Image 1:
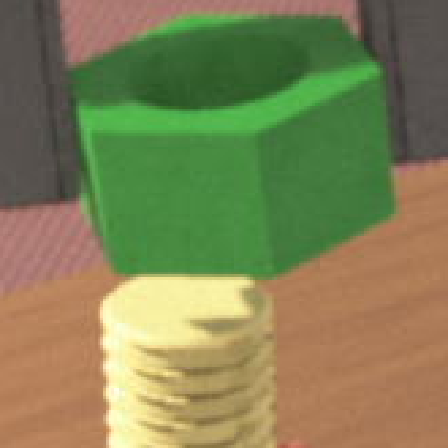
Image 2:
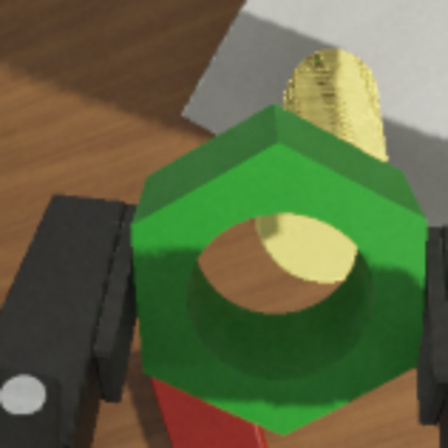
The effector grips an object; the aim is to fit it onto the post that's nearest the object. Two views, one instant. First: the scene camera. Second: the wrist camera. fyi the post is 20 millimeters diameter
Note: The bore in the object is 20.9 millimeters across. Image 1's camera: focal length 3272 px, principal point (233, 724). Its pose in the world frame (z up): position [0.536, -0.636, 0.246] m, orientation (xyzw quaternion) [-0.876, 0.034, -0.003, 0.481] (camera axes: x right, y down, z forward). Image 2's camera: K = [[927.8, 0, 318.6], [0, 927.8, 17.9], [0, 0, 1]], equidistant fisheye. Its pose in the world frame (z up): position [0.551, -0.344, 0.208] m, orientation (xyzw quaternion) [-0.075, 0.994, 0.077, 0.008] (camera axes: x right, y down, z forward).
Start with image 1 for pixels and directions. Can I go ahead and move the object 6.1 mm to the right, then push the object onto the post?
Not yet. That move goes the wrong way. Swing the object's rear end 6 degrees to the right, pivoting on its leading end. Move the object 6.1 mm to the left. Then push it straight on.
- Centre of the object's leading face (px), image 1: (238, 214)
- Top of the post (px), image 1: (187, 302)
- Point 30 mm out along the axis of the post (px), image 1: (177, 50)
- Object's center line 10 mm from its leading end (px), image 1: (226, 131)
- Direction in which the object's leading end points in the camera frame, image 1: [0.13, 0.83, 0.54]
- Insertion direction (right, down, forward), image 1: [0.03, 0.84, 0.54]
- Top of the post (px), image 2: (324, 221)
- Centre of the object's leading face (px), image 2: (276, 241)
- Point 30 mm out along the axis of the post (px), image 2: (318, 320)
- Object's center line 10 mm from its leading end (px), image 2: (278, 274)
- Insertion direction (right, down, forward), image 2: [0.03, -0.15, 0.99]
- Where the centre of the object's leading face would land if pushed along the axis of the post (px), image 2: (281, 212)
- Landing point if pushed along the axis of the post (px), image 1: (240, 301)
